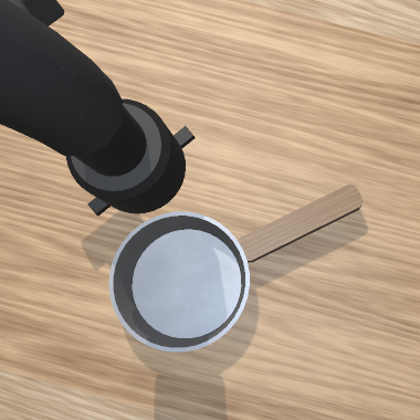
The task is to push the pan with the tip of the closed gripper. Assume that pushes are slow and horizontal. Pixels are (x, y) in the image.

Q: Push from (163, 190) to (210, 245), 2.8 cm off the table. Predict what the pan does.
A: It slides, and turns clockwise by about 20° (seen from above).
